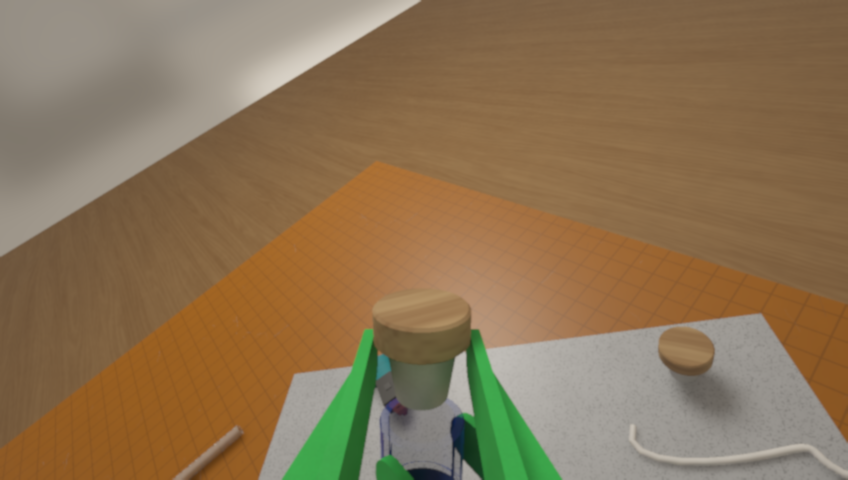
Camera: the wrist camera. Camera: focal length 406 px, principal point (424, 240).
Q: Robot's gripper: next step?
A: It's lined up and straight, so guide it straight in.
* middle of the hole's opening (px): (422, 417)
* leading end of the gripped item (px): (422, 392)
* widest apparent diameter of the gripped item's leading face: 52 px
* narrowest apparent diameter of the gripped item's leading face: 33 px
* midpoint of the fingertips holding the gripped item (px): (422, 343)
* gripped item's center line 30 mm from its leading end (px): (422, 318)
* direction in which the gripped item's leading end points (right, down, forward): [0.00, 0.96, 0.27]
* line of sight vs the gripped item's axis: 54°
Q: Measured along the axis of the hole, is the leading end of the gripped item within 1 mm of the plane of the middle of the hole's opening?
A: no
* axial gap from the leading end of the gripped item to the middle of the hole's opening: 10.8 mm
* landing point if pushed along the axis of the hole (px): (422, 417)
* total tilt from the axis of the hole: 0°
